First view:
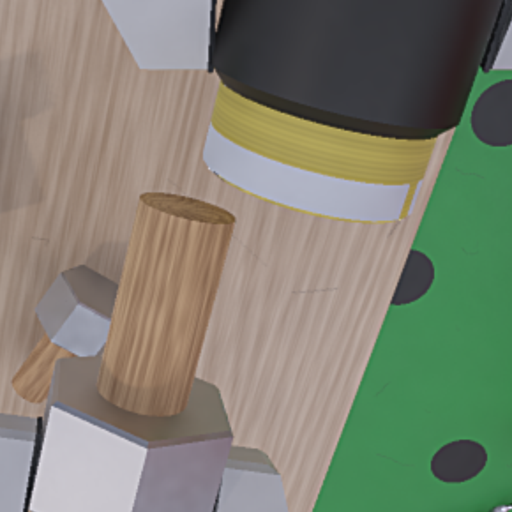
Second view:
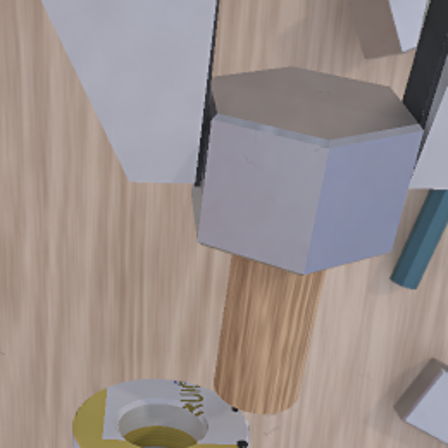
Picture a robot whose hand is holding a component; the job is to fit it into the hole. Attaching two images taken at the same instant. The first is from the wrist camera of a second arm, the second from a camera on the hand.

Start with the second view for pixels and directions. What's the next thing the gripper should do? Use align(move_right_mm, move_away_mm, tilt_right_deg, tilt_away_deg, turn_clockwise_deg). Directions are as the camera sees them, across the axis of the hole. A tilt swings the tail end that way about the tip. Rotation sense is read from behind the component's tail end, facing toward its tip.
align(-11.0, -2.0, -2, 6, 0)
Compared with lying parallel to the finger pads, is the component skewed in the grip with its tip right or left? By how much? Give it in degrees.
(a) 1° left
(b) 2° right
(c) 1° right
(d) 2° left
d
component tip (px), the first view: [187, 207]
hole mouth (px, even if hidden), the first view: [306, 182]
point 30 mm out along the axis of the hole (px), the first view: [235, 425]
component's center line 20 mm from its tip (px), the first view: [145, 380]
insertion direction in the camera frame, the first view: [0.21, -0.90, -0.37]
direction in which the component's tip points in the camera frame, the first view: [0.23, -0.93, -0.28]
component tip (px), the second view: [256, 387]
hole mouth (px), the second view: [161, 423]
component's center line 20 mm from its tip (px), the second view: [283, 238]
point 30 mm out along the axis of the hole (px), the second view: [175, 186]
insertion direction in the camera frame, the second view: [-0.02, 0.87, 0.50]
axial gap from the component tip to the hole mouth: 5 mm
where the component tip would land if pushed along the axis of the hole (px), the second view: [251, 422]
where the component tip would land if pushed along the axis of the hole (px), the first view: [199, 160]
